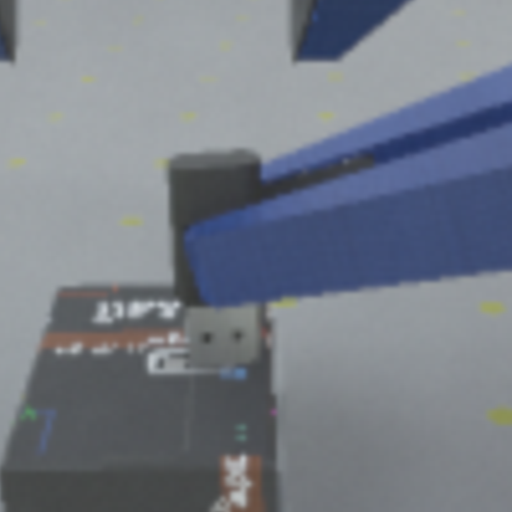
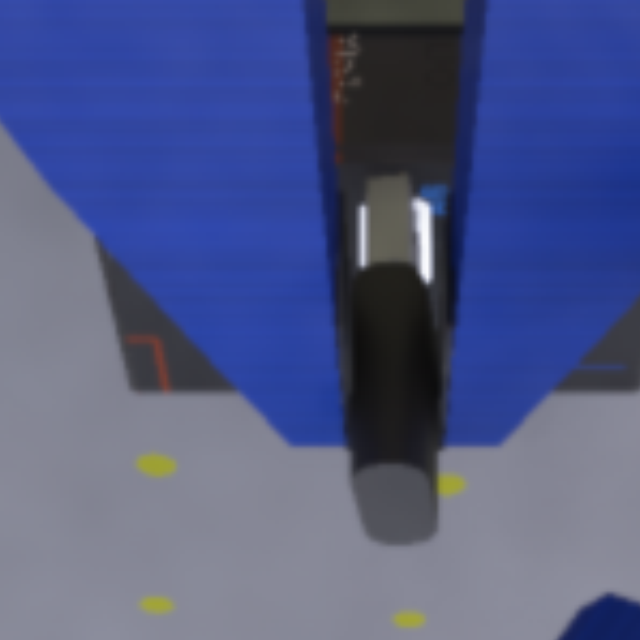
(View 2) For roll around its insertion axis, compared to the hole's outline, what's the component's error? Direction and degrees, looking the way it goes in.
Counterclockwise 8°

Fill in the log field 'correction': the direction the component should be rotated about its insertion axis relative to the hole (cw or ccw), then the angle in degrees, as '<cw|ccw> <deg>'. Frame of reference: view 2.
cw 8

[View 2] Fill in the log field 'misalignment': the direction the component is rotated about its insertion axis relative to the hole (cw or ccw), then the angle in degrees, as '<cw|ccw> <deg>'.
ccw 8

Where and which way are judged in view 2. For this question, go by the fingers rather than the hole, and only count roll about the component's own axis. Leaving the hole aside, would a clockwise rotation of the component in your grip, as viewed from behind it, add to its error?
No

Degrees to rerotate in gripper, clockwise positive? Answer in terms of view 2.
+8°

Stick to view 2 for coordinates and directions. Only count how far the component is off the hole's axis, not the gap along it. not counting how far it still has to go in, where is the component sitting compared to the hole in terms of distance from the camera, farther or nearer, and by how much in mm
nearer, 5 mm
